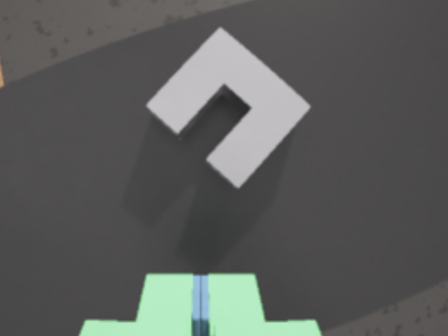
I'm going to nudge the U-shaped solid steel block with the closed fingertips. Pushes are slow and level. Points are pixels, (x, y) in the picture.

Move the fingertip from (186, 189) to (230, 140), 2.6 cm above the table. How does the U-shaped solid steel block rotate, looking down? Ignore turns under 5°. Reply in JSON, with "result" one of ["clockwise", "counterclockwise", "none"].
{"result": "counterclockwise"}
